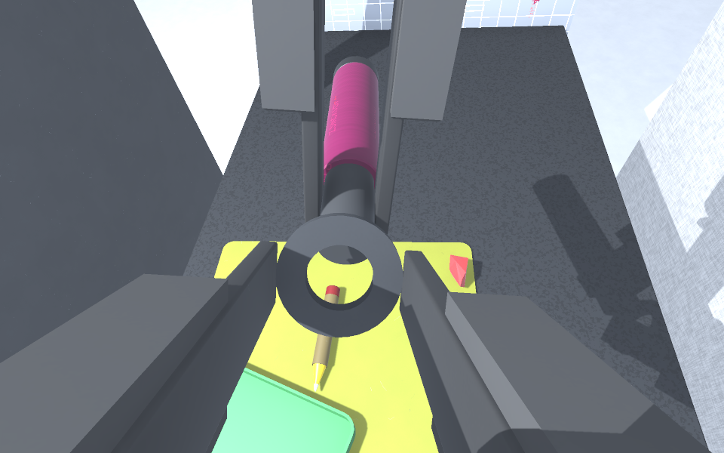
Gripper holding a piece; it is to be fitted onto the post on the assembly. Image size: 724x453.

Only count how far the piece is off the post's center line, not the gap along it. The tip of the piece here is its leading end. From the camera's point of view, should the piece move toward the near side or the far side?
Toward the far side.
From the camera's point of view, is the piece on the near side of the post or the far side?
The near side.
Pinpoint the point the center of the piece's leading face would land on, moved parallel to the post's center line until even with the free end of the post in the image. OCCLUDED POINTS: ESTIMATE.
(342, 239)
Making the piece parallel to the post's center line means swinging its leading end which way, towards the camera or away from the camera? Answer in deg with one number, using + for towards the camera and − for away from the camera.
34
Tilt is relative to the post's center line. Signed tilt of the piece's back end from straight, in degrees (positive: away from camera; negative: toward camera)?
-34°
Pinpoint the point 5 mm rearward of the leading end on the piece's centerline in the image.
(339, 277)
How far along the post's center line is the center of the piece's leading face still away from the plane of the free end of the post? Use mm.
15.4 mm
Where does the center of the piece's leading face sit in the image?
(340, 272)
